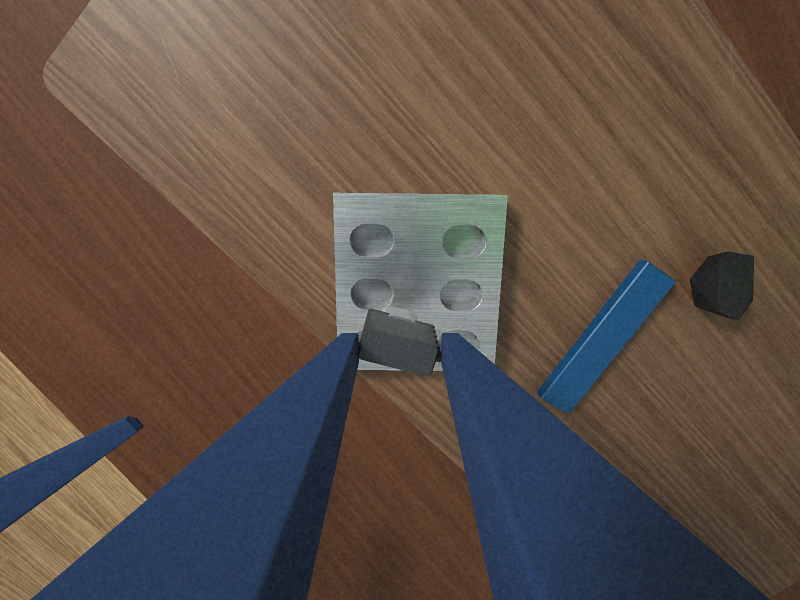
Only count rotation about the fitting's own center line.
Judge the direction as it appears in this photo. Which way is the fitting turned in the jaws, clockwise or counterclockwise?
clockwise
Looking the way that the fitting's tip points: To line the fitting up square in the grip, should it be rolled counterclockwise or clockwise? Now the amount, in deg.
counterclockwise, 16 deg
